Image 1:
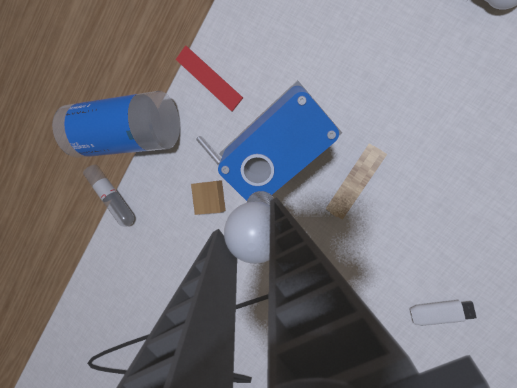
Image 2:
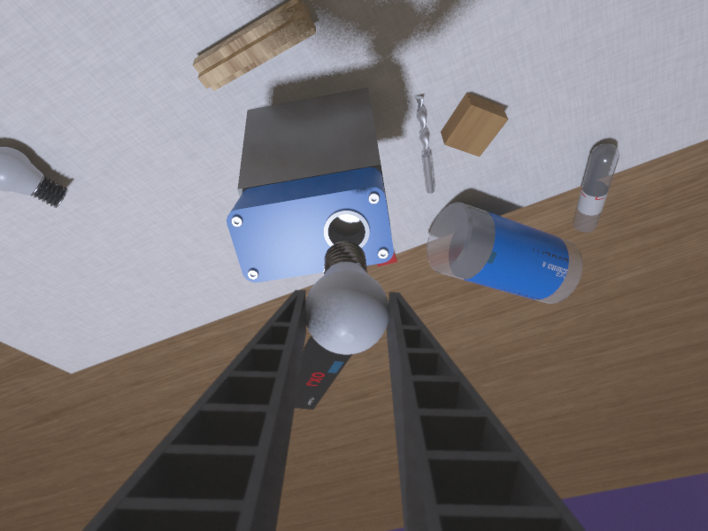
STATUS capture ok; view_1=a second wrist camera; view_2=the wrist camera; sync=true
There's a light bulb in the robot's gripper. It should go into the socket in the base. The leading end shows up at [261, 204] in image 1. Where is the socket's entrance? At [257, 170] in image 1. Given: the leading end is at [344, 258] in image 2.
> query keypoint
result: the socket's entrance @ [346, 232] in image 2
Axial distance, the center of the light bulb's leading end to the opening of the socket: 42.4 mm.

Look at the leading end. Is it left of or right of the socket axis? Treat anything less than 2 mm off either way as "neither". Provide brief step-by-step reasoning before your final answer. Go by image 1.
Leading end at [261, 204], socket at [257, 170]
Gap along the axis ≈ 42.4 mm
Pushed straight in, it lands at [262, 178]
Its miss has a component of 5.3 px right
Scale that way ≈ 1.5 px/mm
Offset = 5.3 / 1.5 = 3.5 mm
Answer: right
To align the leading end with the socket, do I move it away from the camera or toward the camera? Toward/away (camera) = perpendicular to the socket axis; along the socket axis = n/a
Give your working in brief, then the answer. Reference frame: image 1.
Image 1: leading end at [261, 204], socket at [257, 170]
Image 2: leading end at [344, 258], socket at [346, 232]
Let g be the gap along the axis, d the offset away from image 1's camera, and s the offset to the right in image 1
s ≈ 3.5 mm
In image 1 it looks 18.8 mm out along the axis: 0.33 g + 0.94 d - 0.02 s = 18.8
In image 2 it looks 10.6 mm out along the axis: 0.39 g - 0.78 d - 0.5 s = 10.6
Solving: g = 42.2 mm, d = 5.3 mm
Answer: toward
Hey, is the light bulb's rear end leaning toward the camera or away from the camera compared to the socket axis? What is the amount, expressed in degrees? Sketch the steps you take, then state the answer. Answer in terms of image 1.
If it were straight, the light bulb would be seen about 25° from end-on
It's seen about 22° from end-on
Its rear end leans 25 - 22 = 3° toward the camera, so its leading end points away from the camera
Answer: toward, 3°
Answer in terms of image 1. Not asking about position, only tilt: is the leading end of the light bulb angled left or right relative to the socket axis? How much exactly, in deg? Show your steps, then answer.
Leading end at [261, 204]
30 mm back along its center line: [256, 227]
If it were straight, that would be at [260, 230]
The difference has a component of 4.9 px left
At about 2.07 px/mm, that's 4.9 / 2.07 = 2.4 mm
Its rear end leans asin(2.4 / 30) = 5° that way, so its leading end points right
Answer: right, 5°
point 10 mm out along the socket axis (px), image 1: [257, 175]
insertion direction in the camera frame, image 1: [0.02, -0.39, 0.92]
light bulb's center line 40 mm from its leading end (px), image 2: [347, 319]
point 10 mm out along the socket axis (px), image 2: [346, 240]
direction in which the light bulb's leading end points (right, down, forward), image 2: [-0.03, -0.52, 0.85]
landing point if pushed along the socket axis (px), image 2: [346, 220]
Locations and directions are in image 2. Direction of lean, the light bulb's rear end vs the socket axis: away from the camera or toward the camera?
away
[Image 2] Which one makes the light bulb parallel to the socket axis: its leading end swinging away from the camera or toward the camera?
away
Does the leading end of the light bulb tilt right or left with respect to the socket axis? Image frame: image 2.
left
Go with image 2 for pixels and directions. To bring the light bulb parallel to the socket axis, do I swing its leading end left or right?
right
